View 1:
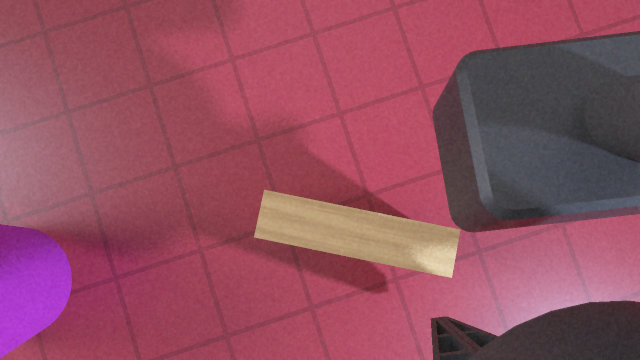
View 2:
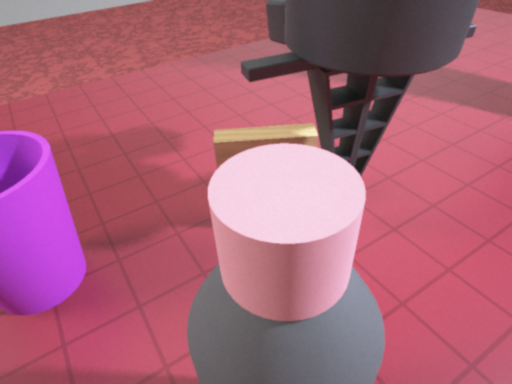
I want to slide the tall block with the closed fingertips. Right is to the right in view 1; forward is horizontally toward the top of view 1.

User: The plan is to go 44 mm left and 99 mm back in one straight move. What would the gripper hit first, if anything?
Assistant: The bottle
